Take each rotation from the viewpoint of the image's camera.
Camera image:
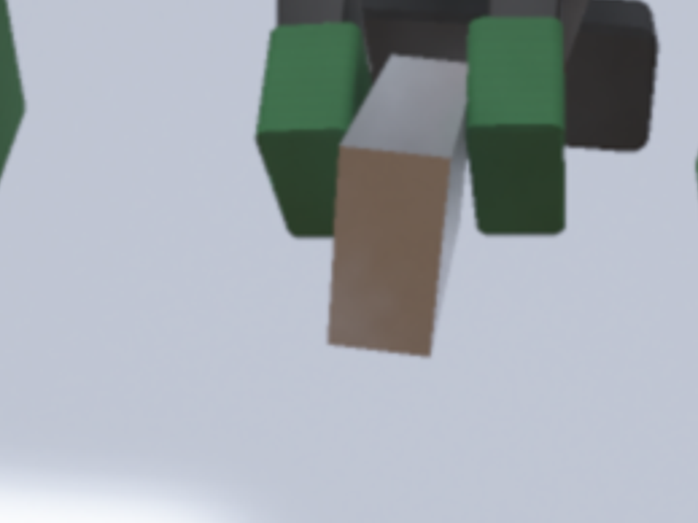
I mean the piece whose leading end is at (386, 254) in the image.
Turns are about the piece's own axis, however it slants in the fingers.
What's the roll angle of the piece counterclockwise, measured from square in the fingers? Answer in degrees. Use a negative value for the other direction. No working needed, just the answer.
-8.0
